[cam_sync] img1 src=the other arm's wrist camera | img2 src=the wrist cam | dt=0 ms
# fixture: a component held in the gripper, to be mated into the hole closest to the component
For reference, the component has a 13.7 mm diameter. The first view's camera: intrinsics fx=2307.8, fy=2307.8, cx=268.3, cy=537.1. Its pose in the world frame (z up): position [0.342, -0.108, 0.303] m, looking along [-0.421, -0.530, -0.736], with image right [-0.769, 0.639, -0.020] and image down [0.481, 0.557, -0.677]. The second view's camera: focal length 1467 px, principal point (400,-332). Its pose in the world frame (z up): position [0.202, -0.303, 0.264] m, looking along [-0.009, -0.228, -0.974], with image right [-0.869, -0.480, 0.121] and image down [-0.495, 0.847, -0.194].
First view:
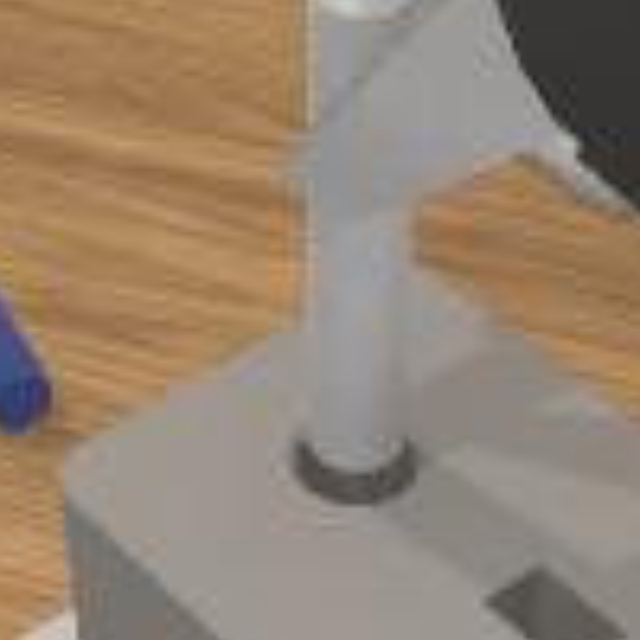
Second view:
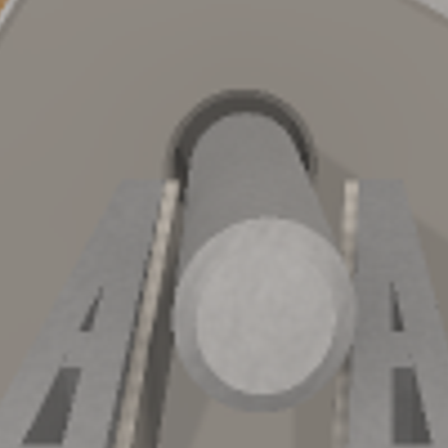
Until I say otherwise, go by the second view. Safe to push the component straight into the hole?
Yes. It's lined up and straight, so guide it straight in.
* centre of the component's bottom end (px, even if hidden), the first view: (356,446)
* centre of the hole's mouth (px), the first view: (356,456)
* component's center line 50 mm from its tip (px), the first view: (361,168)
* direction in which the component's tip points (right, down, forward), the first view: [0.02, 0.68, 0.73]
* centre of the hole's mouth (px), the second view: (241,167)
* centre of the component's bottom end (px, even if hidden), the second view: (244,167)
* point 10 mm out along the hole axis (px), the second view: (242,179)
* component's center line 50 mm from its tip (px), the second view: (255,243)
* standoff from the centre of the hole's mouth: 2 mm
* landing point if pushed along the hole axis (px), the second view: (244,166)
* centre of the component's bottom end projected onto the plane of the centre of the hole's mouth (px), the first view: (356,454)
